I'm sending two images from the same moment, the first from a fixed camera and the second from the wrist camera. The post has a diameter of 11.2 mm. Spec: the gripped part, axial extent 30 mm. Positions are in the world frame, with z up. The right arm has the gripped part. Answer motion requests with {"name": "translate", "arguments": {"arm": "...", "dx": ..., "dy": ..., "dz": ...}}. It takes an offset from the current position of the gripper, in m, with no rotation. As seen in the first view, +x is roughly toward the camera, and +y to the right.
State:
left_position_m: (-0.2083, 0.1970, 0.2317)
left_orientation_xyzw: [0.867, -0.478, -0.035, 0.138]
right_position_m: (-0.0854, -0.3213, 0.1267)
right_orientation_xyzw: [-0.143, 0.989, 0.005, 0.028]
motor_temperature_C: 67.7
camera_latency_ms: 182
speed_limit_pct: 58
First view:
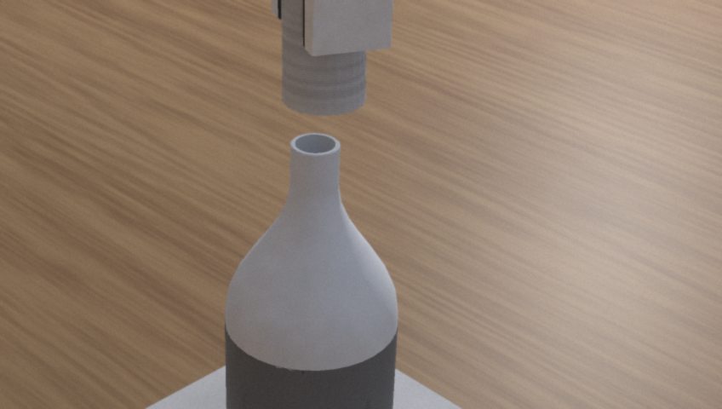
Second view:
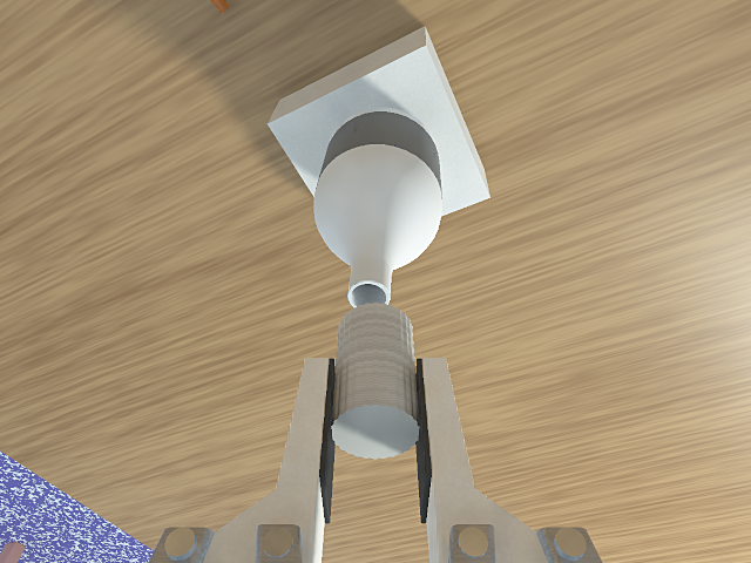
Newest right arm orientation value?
[-0.143, 0.989, 0.005, 0.028]

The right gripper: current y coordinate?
-0.3213 m

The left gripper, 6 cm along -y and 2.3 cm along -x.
{"name": "translate", "arguments": {"arm": "left", "dx": -0.0230, "dy": -0.0600, "dz": 0.0000}}
